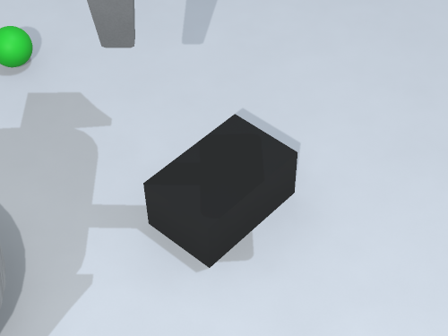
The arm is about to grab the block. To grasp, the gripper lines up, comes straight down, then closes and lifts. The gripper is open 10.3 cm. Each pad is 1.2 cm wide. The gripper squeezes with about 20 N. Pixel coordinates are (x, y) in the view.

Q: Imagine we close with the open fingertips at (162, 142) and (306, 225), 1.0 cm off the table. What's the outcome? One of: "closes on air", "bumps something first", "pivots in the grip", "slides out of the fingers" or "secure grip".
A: secure grip
